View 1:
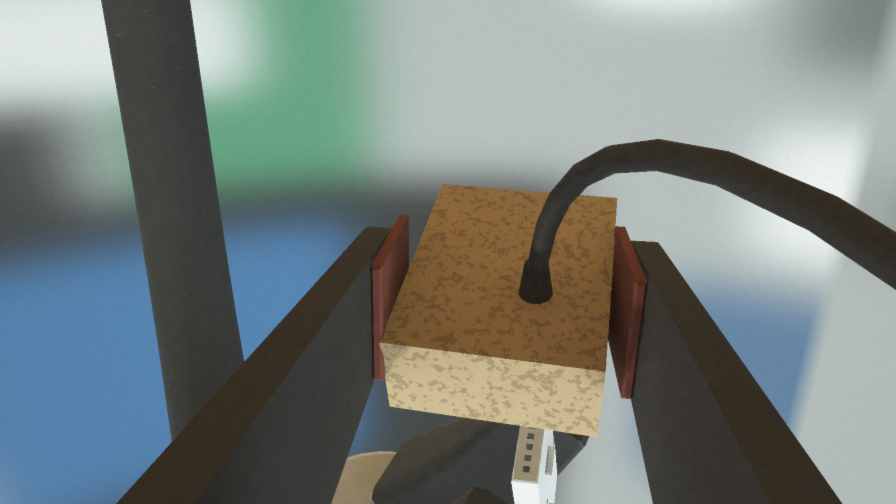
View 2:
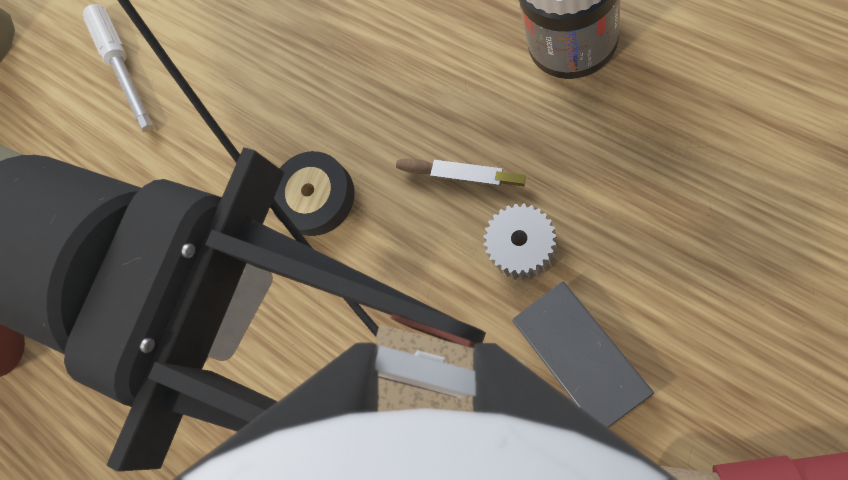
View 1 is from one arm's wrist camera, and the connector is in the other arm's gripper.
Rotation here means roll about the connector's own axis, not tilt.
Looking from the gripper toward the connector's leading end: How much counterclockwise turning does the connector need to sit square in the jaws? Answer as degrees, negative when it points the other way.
14
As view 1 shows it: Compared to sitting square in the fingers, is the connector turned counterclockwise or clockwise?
Counterclockwise
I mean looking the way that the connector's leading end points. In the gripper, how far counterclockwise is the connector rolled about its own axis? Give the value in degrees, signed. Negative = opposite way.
-14
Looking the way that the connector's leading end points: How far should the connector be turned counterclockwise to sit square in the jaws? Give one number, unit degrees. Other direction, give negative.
14
